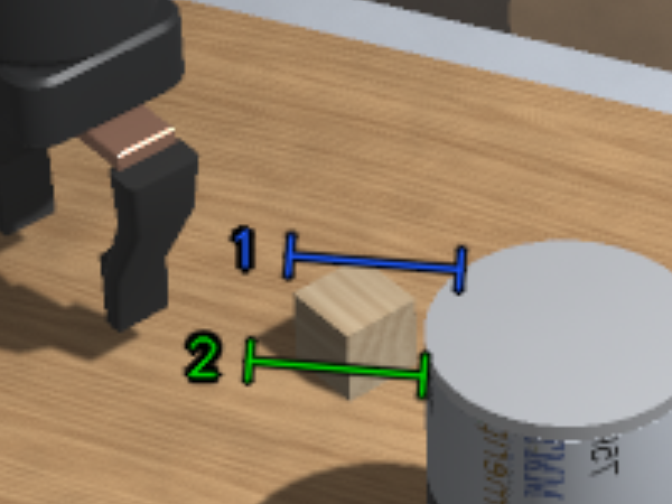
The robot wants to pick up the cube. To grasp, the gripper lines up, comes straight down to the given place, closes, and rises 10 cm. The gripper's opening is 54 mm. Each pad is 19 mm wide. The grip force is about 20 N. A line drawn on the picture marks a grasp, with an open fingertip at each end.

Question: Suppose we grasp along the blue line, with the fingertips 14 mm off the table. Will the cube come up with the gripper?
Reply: No.
